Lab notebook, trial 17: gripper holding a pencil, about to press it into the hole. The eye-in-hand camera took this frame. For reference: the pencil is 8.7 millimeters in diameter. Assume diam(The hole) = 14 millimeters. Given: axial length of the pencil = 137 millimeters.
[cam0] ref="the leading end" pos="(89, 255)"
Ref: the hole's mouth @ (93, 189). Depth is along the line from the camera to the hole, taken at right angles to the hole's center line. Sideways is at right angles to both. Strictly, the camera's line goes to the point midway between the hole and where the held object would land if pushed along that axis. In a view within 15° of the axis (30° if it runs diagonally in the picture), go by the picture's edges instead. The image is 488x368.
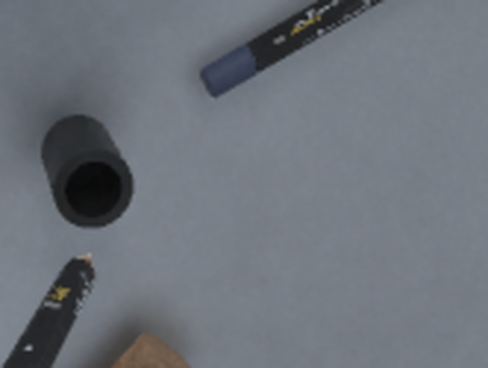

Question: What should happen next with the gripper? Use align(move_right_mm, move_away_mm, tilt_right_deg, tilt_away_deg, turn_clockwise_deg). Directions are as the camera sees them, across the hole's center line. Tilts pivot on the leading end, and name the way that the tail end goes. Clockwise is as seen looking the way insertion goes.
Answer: align(6.6, -12.6, 14, 7, 0)
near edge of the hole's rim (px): (83, 163)
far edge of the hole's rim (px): (103, 215)
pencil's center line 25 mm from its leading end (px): (71, 286)
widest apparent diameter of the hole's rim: 58 px
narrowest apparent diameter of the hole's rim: 54 px

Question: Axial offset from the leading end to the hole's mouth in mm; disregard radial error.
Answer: Unclear from this far: roughly 0 to 16 mm. A closer look would help.
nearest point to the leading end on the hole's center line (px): (97, 198)
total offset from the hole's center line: 14.2 mm
